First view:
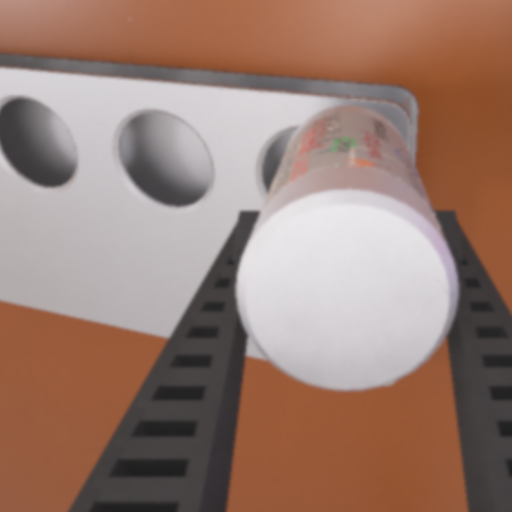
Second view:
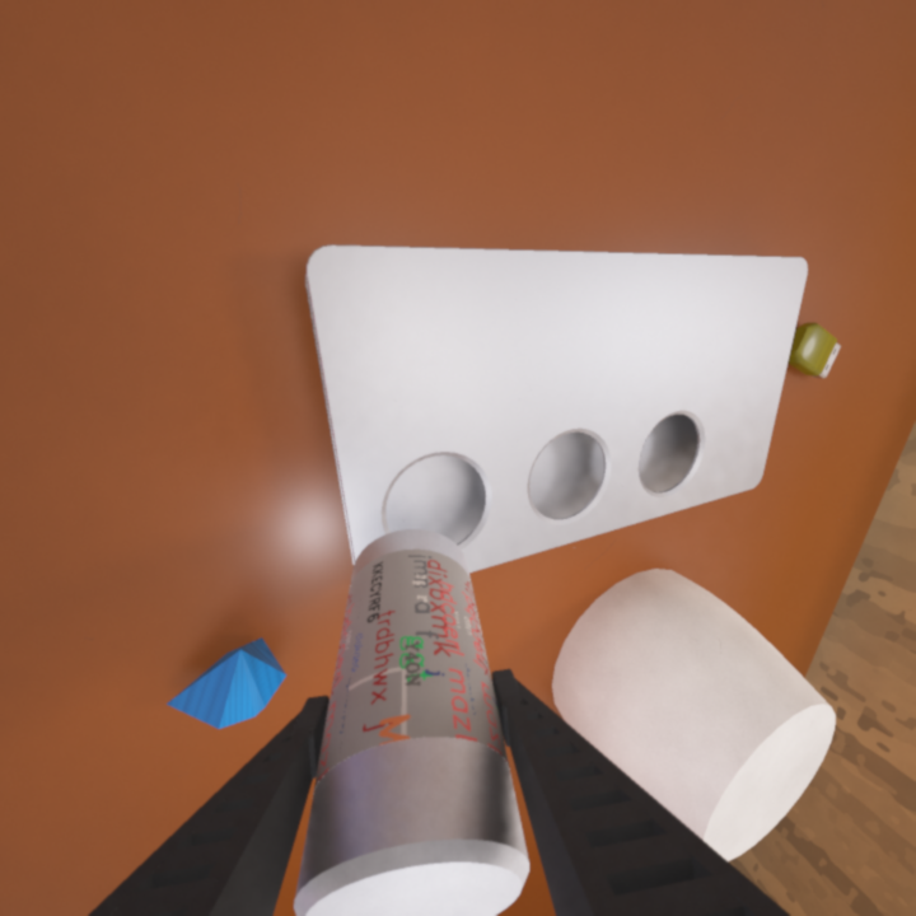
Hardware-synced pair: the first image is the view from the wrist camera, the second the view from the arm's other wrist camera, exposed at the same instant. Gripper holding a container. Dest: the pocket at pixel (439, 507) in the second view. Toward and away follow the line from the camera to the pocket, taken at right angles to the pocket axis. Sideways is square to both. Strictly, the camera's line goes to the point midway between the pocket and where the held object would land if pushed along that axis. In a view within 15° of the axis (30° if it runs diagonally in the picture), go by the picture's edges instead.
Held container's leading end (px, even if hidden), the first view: (347, 165)
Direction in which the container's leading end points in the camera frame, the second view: [-0.12, -0.45, 0.88]
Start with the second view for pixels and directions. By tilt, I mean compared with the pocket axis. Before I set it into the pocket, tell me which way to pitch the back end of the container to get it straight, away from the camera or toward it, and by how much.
Toward the camera by 2°
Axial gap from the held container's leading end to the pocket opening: 13 mm
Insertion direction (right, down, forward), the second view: [-0.37, -0.28, 0.89]
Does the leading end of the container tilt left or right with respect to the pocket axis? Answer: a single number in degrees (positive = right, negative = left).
17
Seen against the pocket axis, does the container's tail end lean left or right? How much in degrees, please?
Left, 17°
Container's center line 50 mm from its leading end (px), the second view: (413, 716)
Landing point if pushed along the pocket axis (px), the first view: (357, 149)
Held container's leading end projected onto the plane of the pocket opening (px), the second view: (402, 553)
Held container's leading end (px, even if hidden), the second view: (411, 571)
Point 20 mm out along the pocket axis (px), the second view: (458, 530)
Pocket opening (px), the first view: (313, 183)
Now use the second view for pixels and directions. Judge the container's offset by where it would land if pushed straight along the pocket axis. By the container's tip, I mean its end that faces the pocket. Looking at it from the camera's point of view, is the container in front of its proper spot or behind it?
behind
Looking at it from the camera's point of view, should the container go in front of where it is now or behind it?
front
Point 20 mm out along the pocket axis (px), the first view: (294, 210)
